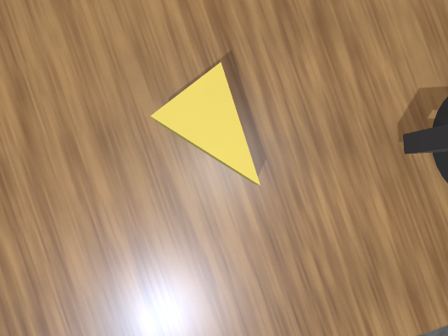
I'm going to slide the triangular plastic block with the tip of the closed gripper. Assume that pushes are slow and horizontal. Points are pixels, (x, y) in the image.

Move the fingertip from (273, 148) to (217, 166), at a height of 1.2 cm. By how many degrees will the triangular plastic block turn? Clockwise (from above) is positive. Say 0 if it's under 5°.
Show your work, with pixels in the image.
In the image, it goes mostly left.
The center of mass is at (211, 125).
The push's line passes below the center of mass.
Pushing left, below the center of mass, turns it clockwise.
Answer: 36
